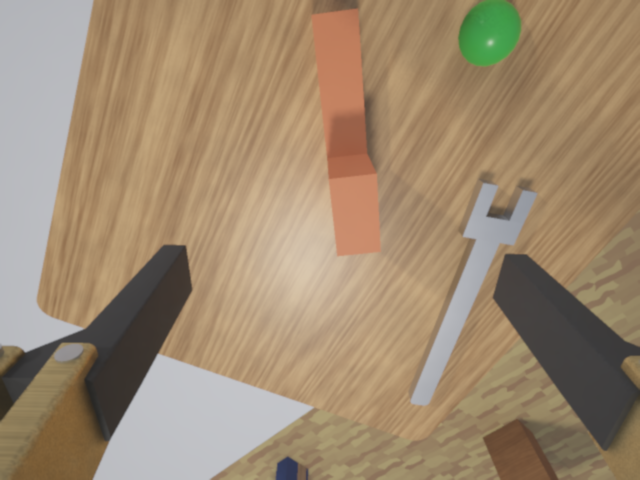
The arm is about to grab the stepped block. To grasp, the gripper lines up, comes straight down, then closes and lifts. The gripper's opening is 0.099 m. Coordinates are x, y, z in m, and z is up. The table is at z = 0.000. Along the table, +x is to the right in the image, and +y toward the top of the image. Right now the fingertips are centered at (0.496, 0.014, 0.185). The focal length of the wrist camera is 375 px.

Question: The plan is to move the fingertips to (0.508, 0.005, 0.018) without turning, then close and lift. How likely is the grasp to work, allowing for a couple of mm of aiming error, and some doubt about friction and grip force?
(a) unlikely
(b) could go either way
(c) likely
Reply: c

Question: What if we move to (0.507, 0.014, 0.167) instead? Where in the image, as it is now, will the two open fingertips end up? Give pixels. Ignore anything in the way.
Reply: (236, 242) and (506, 249)

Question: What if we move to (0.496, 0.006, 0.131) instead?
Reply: (229, 222) and (444, 228)

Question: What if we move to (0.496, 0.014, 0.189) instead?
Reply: (185, 274) and (503, 283)

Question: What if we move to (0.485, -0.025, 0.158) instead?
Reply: (198, 315) and (428, 320)
